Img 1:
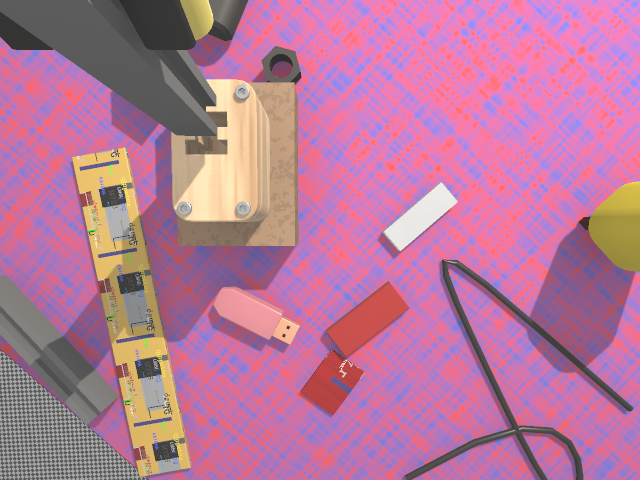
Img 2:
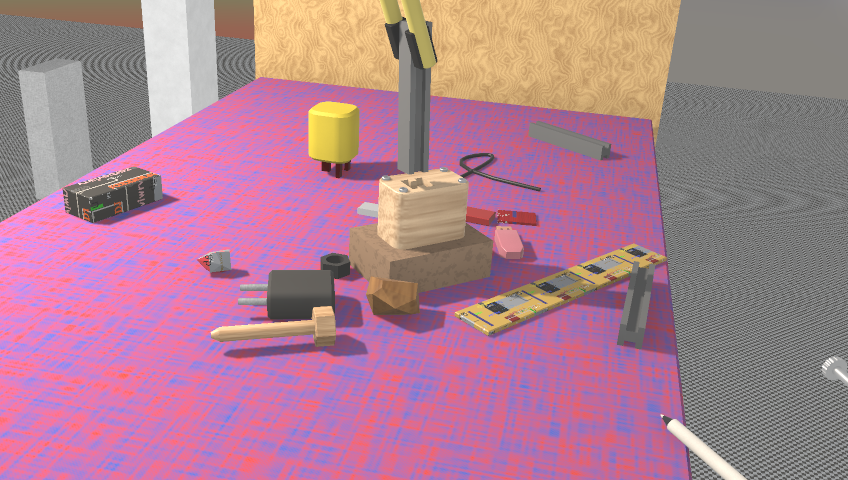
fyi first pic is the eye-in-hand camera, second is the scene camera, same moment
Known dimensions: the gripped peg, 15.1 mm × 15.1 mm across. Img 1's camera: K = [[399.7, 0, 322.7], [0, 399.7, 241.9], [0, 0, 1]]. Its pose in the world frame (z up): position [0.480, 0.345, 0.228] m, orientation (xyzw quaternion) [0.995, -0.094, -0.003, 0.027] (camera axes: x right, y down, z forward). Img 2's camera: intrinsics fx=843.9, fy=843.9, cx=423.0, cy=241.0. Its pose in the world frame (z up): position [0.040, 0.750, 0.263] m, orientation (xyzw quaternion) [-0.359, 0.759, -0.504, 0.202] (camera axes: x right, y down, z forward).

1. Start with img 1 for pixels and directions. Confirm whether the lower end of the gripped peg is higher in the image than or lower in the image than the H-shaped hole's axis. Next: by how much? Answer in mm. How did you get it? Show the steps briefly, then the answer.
Tip at (196, 115), H-shaped hole at (206, 133)
Gap along the axis ≈ 10.0 mm
Pushed straight in, it lands at (204, 122)
Its miss has a component of 10.9 px up in the image
Scale that way ≈ 2.5 px/mm
Offset = 10.9 / 2.5 = 4.4 mm
Final answer: higher, 4.4 mm

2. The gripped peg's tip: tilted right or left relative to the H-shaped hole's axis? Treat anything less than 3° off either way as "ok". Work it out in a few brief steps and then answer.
Tip at (196, 115)
50 mm back along its center line: (147, 65)
If it were straight, that would be at (135, 64)
The difference has a component of 12.5 px right
At about 3.9 px/mm, that's 12.5 / 3.9 = 3.2 mm
Its back end leans asin(3.2 / 50) = 4° that way, so its tip points left
Final answer: left

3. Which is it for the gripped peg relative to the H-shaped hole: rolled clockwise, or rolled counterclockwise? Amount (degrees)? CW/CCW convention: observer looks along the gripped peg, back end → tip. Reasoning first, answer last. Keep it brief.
Across its tip, its midline runs from (176, 115) to (216, 116)
Matched to the H-shaped hole, that would run from (176, 115) to (216, 116)
So it's rolled about 0°
Final answer: 0°
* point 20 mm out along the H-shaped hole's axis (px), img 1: (189, 120)
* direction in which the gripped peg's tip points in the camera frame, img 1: [-0.06, -0.06, 1.00]
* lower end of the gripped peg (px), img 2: (412, 170)
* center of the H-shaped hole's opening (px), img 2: (417, 183)
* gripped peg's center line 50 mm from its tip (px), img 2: (414, 96)
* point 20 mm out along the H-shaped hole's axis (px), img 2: (418, 155)
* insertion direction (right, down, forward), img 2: [-0.05, 0.91, 0.41]
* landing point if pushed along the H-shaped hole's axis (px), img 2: (412, 184)

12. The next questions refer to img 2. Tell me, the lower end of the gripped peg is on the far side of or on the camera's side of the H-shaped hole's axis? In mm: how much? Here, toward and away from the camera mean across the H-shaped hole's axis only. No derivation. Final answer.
camera's side, 2.8 mm
